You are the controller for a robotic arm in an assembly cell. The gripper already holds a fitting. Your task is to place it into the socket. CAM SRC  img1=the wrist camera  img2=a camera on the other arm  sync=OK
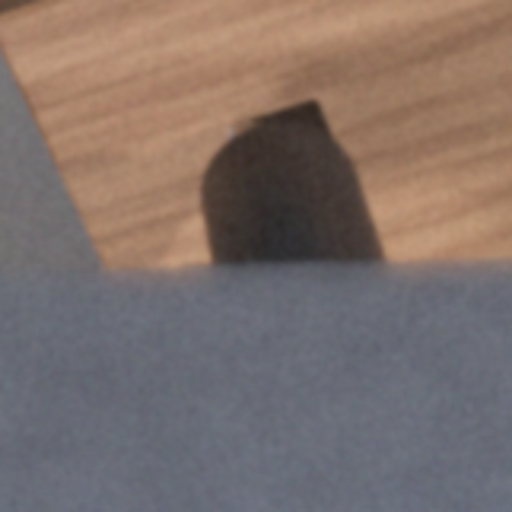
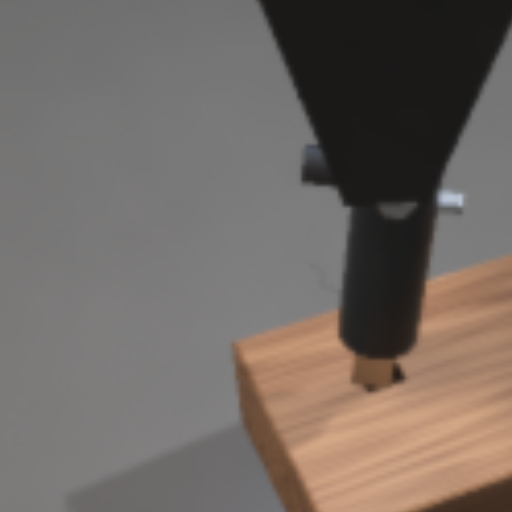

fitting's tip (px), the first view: (266, 142)
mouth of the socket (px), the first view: (286, 132)
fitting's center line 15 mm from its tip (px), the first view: (293, 243)
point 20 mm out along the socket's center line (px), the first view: (283, 282)
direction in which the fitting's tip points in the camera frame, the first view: [-0.14, -0.48, 0.87]
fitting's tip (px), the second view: (371, 378)
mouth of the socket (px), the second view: (382, 376)
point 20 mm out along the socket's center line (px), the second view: (378, 261)
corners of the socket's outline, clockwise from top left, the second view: (356, 374), (396, 361), (407, 379), (367, 393)
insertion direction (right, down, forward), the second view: [-0.03, 0.70, 0.71]
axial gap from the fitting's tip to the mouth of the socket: 0 mm
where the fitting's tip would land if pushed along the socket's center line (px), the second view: (371, 380)
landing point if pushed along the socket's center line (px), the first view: (267, 139)

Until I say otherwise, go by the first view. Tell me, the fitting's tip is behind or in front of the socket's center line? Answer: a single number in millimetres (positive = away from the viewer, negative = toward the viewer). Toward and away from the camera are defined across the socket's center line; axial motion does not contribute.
1

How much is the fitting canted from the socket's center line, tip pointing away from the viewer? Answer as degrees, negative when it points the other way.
2

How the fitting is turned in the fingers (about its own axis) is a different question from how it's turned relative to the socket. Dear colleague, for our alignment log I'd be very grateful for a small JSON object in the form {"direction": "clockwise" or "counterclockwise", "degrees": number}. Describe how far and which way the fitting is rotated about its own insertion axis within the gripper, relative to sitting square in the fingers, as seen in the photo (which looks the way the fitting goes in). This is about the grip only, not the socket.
{"direction": "clockwise", "degrees": 8}

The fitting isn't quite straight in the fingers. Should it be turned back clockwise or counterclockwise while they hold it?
It should be turned back counterclockwise, 8 degrees.

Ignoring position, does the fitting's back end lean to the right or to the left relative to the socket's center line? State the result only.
right

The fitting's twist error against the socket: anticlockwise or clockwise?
The twist error is clockwise.

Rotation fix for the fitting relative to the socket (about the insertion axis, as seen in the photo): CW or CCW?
CCW

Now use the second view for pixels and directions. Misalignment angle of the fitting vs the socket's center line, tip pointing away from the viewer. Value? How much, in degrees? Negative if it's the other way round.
-2

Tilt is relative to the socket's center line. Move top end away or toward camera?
toward
